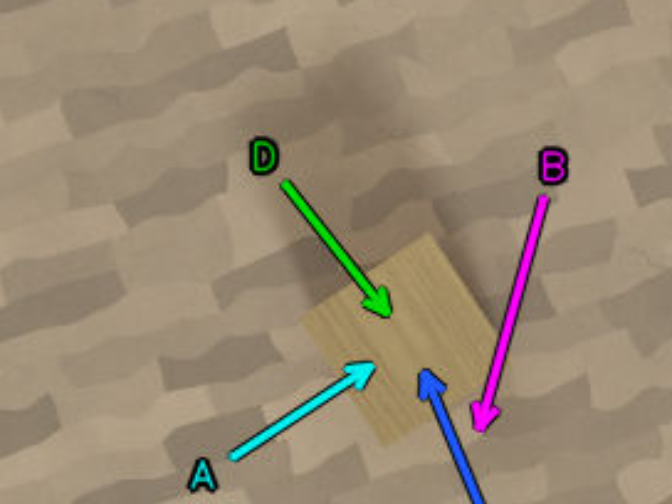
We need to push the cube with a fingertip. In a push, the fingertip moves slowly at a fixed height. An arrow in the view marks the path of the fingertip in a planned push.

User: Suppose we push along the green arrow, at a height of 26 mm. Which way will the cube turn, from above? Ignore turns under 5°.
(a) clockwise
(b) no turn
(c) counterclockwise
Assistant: b
